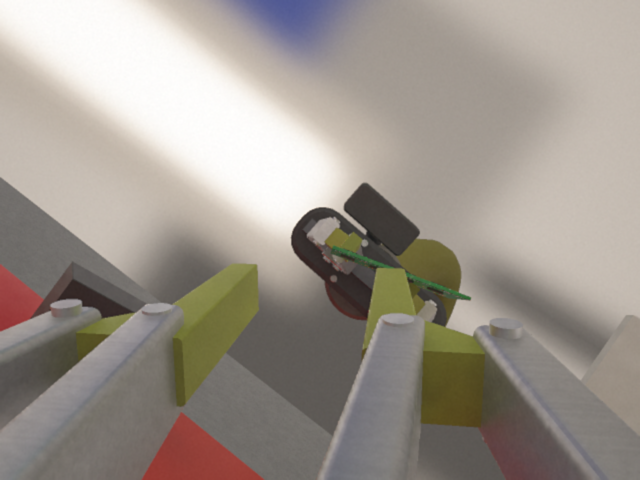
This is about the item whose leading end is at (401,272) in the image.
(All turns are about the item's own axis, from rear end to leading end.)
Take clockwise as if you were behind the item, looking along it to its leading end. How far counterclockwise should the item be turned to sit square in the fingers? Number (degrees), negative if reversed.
+20
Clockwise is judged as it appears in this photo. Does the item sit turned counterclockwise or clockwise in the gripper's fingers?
Counterclockwise
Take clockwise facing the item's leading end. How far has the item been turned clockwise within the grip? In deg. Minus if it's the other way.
-20
